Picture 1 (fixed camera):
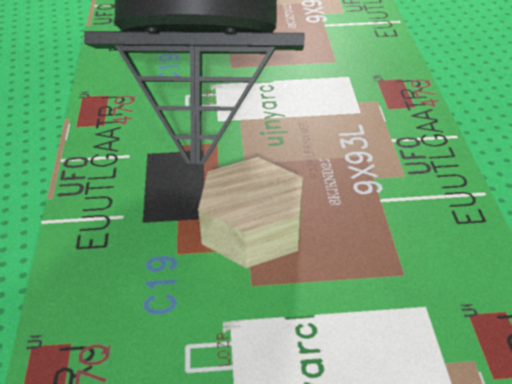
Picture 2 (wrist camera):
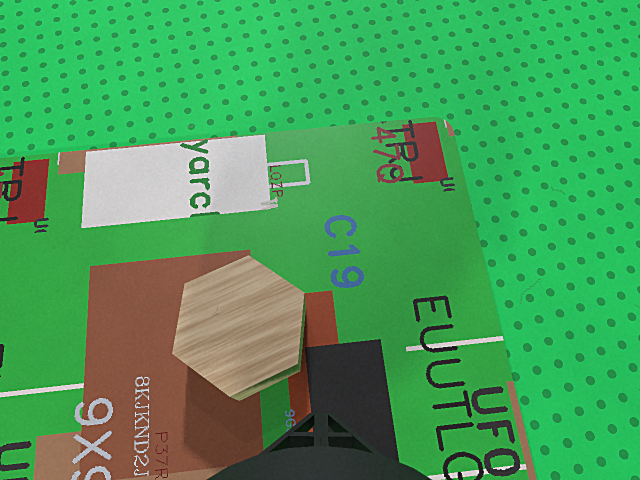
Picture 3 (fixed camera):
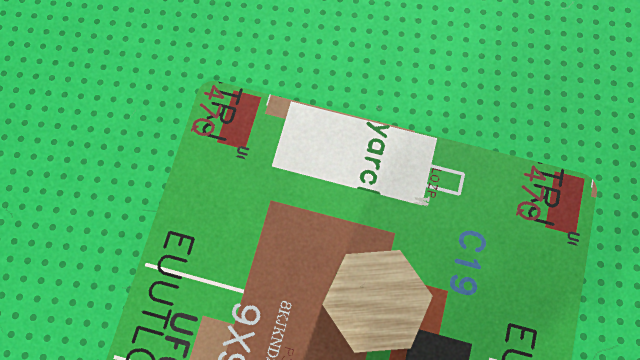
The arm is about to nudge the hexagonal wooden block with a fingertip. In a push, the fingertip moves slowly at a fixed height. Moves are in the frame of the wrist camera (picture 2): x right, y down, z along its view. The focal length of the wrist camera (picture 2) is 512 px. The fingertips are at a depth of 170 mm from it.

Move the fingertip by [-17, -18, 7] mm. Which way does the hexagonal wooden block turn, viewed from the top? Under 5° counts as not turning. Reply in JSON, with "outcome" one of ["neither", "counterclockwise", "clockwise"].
{"outcome": "neither"}

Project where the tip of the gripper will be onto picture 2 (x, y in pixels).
[270, 359]
